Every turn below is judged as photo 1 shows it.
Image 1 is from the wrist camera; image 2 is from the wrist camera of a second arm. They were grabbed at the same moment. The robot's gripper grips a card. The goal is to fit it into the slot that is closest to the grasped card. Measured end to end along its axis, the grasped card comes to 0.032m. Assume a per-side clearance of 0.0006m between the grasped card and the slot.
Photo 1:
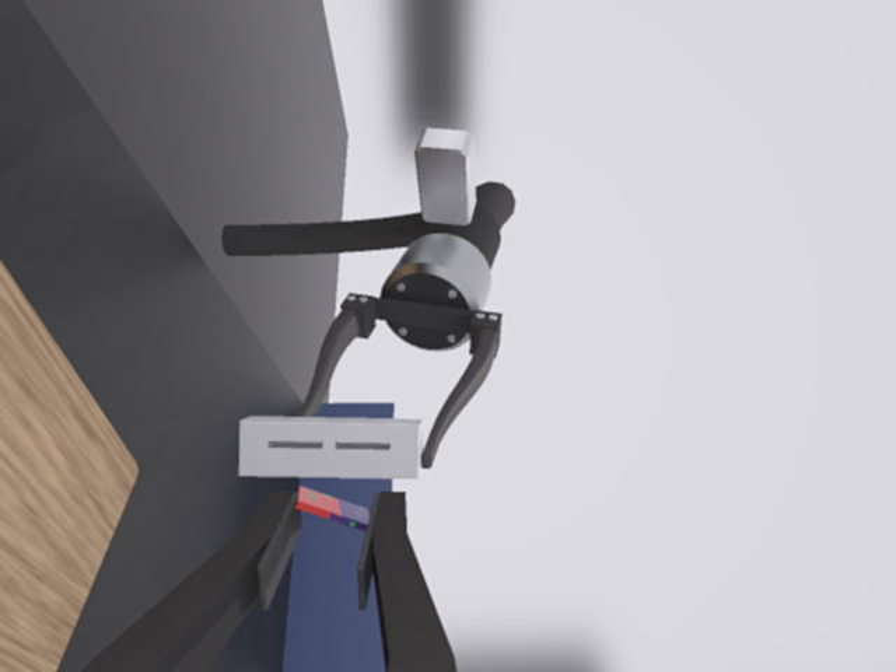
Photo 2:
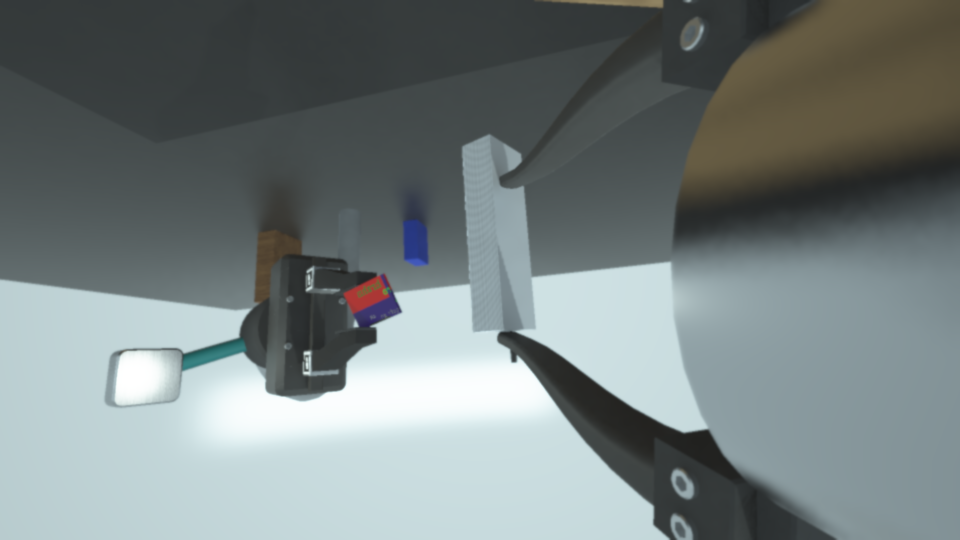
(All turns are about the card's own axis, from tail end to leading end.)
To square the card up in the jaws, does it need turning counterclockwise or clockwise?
counterclockwise
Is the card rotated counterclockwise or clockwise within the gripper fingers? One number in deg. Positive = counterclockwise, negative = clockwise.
-21
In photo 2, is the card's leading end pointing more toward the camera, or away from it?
toward
